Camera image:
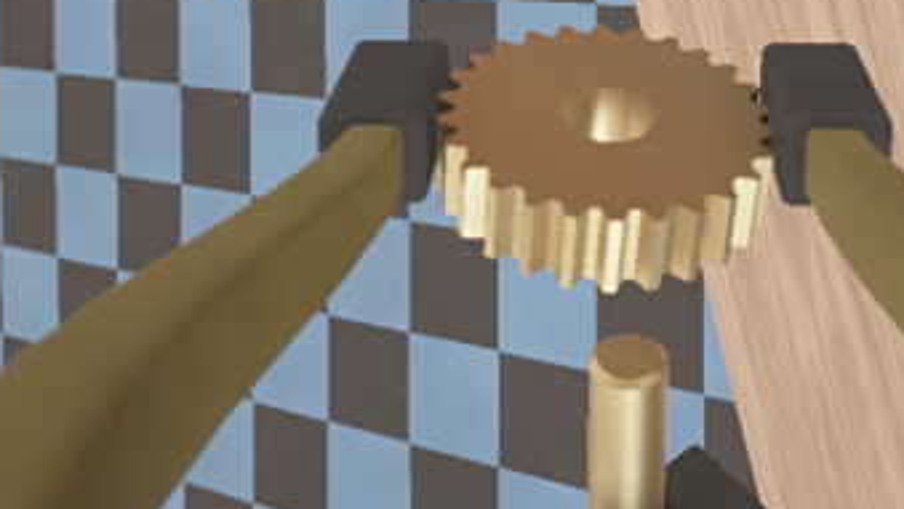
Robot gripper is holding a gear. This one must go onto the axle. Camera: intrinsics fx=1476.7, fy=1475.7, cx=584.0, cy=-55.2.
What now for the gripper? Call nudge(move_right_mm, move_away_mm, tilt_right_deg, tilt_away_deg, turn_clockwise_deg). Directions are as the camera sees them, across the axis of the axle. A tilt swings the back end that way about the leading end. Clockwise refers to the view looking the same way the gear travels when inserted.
nudge(3.2, 1.5, -4, 1, 0)

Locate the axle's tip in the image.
(628, 356)

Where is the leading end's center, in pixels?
(601, 178)

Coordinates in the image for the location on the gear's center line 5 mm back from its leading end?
(605, 139)

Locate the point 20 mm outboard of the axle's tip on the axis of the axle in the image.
(631, 212)

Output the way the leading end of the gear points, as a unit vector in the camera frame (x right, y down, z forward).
[-0.07, 0.88, 0.47]

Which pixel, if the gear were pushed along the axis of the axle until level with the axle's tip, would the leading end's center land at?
(600, 365)

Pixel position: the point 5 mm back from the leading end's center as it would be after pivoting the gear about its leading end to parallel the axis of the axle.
(602, 138)
